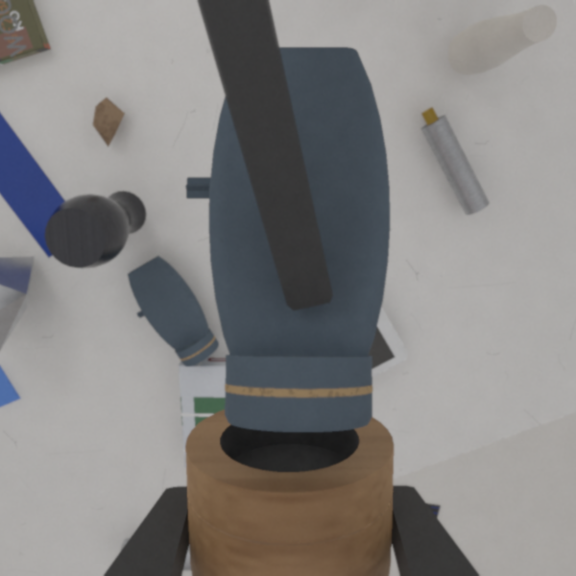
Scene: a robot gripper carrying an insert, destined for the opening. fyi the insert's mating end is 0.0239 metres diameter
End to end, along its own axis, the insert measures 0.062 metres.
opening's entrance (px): (289, 437)
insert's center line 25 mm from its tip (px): (298, 268)
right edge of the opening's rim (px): (358, 437)
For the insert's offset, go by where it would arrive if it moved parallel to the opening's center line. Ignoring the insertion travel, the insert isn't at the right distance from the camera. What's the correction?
Move it farther from the camera.
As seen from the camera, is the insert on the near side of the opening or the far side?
near
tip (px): (298, 421)
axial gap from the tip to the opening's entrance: 8.5 mm
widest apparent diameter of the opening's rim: 140 px
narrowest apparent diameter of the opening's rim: 62 px
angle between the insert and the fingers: 29°
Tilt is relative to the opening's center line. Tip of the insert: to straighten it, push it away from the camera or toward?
Away
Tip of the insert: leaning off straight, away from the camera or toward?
Toward
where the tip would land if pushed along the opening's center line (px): (298, 469)
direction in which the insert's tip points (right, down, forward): [-0.01, 0.99, -0.11]
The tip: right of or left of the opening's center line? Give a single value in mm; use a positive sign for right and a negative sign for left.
1.6
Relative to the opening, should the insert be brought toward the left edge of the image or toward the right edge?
It should be brought toward the left edge.
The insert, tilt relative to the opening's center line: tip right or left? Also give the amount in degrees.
1° left
